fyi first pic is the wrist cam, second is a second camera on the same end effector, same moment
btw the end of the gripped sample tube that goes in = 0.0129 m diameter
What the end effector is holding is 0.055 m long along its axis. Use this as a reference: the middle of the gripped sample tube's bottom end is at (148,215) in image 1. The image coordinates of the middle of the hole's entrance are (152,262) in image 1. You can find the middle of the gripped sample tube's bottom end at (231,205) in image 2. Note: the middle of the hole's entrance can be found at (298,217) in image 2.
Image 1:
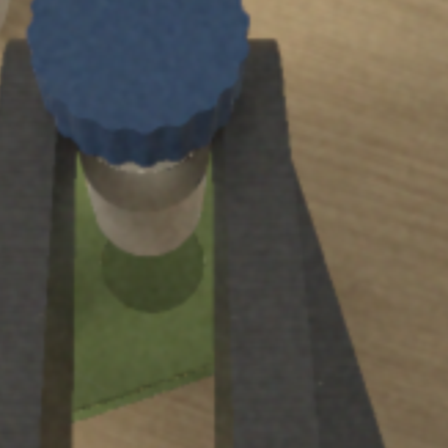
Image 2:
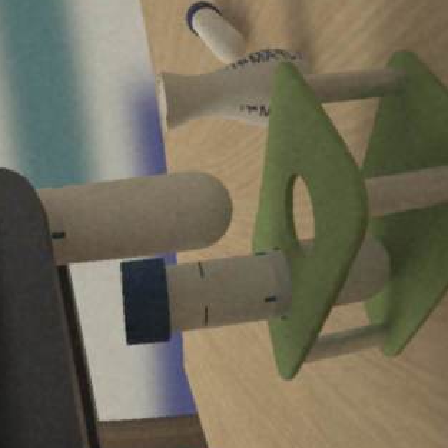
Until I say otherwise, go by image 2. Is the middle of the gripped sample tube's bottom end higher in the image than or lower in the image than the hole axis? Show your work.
Tip at (231,205), hole at (298,217)
Gap along the axis ≈ 10.9 mm
Pushed straight in, it lands at (292,196)
Its miss has a component of 21.3 px up in the image
Scale that way ≈ 6.14 px/mm
Offset = 21.3 / 6.14 = 3.5 mm
So: Higher
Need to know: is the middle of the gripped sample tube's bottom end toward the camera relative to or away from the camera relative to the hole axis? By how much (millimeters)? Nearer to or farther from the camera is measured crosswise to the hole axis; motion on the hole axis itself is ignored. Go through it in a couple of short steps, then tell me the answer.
Tip at (231,205), hole at (298,217)
Gap along the axis ≈ 10.9 mm
Pushed straight in, it lands at (292,196)
Its miss has a component of 3.4 px away from the camera
Scale that way ≈ 1.92 px/mm
Offset = 3.4 / 1.92 = 1.8 mm
So: 1.8 mm away
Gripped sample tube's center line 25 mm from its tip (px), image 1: (145,154)
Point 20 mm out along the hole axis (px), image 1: (151,228)
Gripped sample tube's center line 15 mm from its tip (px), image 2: (141,216)
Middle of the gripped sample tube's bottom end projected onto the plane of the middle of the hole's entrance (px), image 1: (149,235)
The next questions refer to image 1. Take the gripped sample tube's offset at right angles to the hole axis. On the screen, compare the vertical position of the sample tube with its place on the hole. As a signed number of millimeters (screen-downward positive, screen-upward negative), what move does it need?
+3.9 mm
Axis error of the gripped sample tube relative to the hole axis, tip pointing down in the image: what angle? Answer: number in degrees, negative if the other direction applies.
0
